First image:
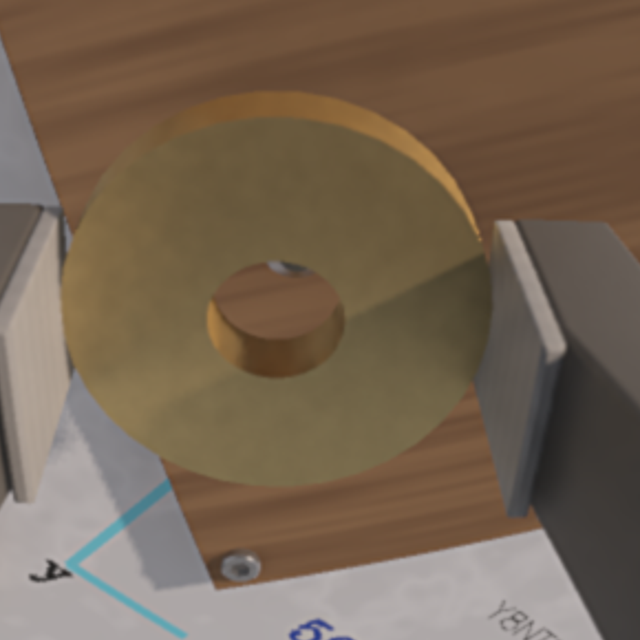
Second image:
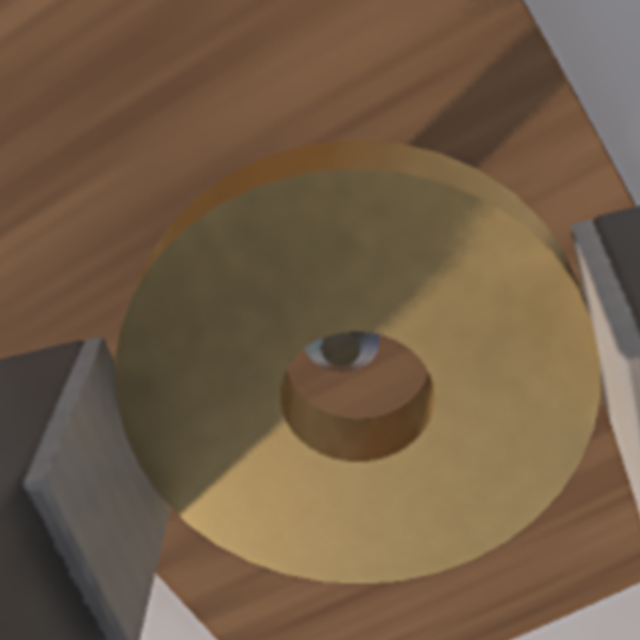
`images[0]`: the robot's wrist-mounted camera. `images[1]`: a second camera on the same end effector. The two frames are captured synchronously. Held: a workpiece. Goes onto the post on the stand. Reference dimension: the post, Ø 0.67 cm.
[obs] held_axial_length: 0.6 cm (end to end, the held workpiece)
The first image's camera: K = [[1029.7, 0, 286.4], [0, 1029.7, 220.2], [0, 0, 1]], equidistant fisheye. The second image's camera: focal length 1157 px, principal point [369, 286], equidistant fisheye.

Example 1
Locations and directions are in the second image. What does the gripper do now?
It's lined up and straight, so guide it straight on.
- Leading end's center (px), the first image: [276, 284]
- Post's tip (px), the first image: [296, 256]
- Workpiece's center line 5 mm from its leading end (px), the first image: [276, 313]
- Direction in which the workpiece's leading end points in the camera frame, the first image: [0.00, -0.45, 0.90]
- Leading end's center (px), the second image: [358, 357]
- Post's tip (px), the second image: [340, 348]
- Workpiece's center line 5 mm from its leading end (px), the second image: [357, 389]
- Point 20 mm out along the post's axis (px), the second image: [334, 486]
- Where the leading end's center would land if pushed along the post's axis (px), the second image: [358, 334]
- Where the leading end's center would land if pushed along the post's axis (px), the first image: [277, 264]
